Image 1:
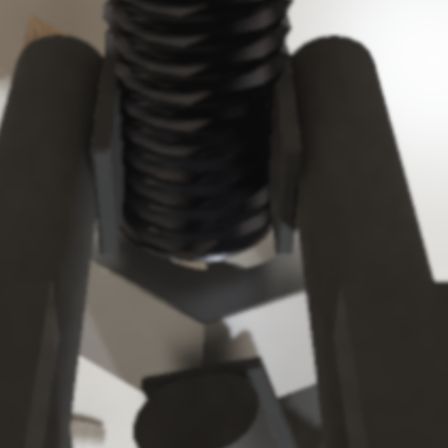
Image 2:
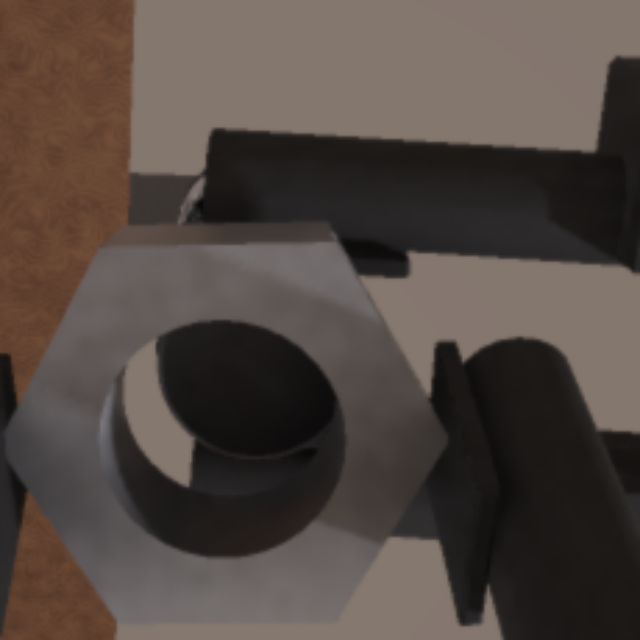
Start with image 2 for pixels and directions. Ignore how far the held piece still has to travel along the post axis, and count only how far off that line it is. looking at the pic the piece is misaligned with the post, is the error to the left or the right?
to the left
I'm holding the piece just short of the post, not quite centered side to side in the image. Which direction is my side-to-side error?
Leftward.
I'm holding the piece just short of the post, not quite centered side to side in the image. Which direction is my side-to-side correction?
Rightward.
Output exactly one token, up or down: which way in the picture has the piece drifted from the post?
down
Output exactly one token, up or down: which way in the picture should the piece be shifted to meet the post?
up
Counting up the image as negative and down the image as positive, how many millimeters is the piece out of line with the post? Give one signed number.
+2.7 mm
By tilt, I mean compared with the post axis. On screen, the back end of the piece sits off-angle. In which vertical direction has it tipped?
Up
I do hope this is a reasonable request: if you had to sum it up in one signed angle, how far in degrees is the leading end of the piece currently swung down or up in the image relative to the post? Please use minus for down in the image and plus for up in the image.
-2°
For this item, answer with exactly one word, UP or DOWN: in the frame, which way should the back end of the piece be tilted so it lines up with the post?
DOWN
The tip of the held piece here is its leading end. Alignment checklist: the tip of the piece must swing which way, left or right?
left
